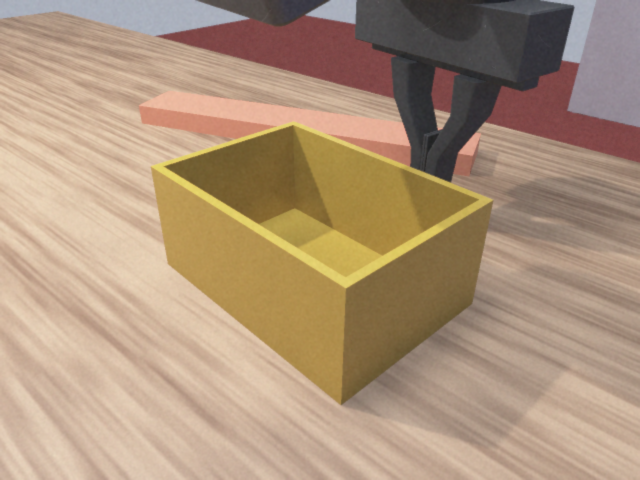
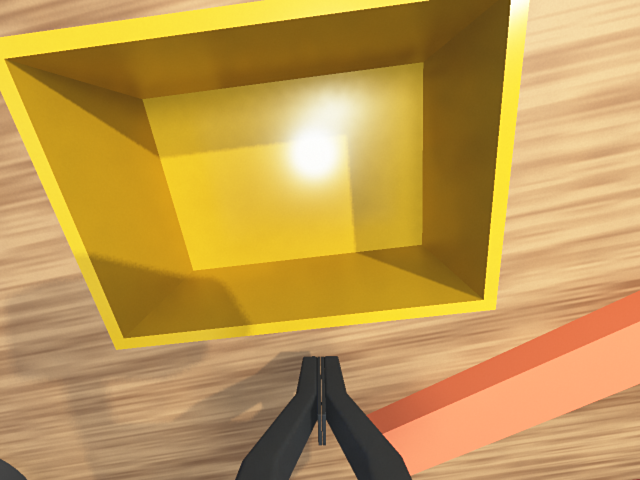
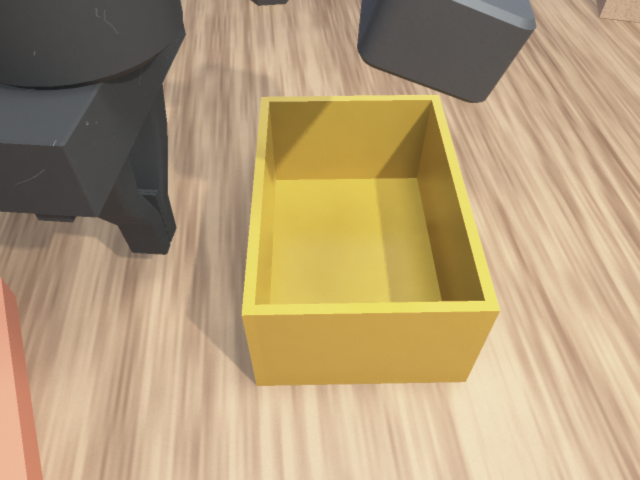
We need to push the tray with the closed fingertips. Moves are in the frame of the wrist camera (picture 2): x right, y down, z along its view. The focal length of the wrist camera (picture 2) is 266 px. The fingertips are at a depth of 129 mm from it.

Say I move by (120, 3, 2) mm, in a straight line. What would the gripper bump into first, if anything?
Nothing

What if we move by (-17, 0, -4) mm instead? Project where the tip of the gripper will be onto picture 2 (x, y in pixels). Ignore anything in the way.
(284, 374)

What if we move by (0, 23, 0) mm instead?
(320, 416)

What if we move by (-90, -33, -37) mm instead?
(61, 325)
